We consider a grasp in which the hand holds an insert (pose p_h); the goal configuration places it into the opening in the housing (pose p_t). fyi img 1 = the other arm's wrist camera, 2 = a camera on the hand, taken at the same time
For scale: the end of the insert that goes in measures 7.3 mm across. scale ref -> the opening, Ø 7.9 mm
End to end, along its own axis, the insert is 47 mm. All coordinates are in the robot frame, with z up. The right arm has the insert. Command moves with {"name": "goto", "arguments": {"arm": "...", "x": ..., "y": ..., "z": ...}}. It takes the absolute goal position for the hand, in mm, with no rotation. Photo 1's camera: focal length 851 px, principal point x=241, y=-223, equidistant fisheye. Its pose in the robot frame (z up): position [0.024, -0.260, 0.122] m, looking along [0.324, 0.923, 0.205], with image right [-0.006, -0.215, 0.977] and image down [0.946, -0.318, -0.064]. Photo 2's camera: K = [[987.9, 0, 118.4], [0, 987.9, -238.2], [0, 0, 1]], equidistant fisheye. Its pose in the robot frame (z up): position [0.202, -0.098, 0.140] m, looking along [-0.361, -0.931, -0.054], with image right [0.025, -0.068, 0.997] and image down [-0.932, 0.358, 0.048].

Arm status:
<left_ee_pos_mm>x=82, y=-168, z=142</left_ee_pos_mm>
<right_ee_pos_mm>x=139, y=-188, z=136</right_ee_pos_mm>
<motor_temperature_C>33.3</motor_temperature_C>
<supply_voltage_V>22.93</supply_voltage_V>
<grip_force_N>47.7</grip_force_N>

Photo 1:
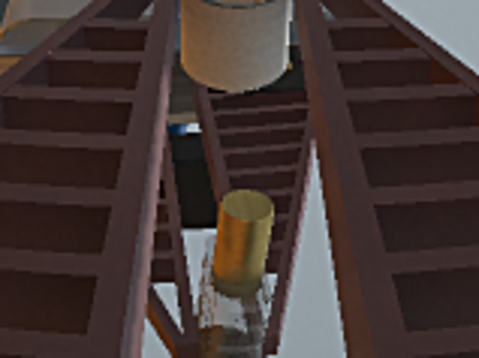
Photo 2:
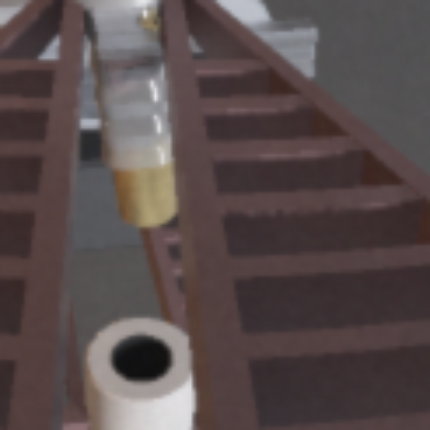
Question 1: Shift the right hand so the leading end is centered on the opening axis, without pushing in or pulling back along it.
{"name": "goto", "arguments": {"arm": "right", "x": 139, "y": -178, "z": 136}}
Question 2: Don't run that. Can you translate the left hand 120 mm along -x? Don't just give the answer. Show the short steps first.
Now at x=82, y=-168, z=142
Move by x=-120, y=0, z=0
x: 82 - 120 = -38
y: -168 + 0 = -168
z: 142 + 0 = 142
=> {"name": "goto", "arguments": {"arm": "left", "x": -38, "y": -168, "z": 142}}
